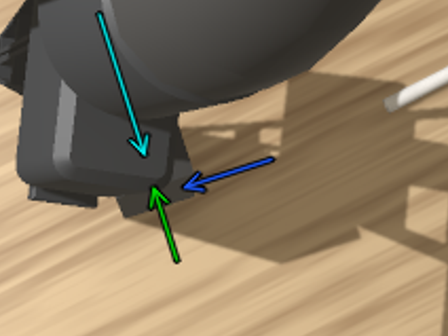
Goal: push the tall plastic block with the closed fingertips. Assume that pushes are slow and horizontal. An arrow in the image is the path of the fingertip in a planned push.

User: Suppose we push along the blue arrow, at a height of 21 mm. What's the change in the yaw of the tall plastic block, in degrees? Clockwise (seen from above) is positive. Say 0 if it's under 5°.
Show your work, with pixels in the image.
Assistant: The push goes from (271, 159) to (185, 187).
In the image, it goes mostly left.
The center of mass is at (146, 165). Projected to the push's height, it's at (148, 172).
The push's line passes below the center of mass.
Pushing left, below the center of mass, turns it clockwise.
Answer: 13
